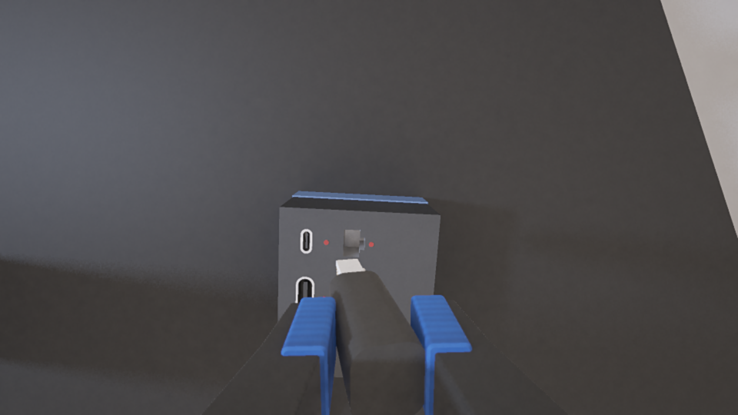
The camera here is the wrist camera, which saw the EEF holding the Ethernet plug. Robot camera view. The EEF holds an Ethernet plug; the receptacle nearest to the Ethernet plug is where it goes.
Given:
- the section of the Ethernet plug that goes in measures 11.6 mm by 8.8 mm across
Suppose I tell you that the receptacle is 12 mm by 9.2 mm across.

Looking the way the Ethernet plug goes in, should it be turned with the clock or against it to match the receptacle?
With it
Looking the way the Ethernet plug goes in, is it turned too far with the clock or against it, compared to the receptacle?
Against it
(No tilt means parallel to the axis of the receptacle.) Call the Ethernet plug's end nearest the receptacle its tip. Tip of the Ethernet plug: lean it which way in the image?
Right
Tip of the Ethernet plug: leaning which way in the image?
Left
